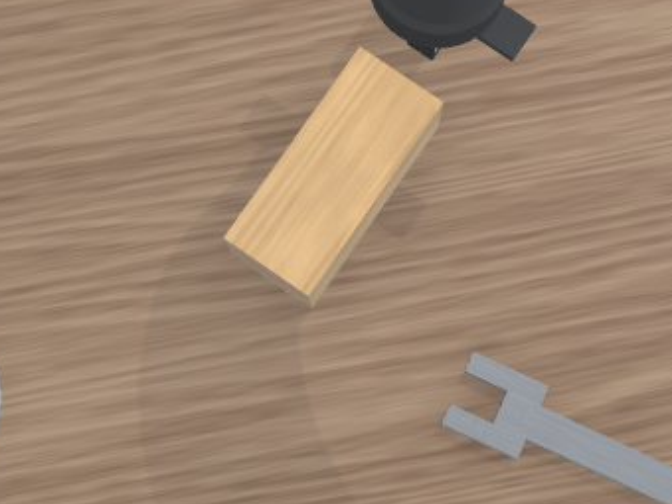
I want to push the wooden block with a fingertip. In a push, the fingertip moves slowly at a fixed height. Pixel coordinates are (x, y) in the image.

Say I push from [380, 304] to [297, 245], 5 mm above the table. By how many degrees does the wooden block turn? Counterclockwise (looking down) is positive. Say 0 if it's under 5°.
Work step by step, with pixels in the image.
In the image, it goes mostly left.
The center of mass is at [335, 180]. Projected to the push's height, it's at [335, 188].
The push's line passes below the center of mass.
Pushing left, below the center of mass, turns it clockwise.
Answer: -29
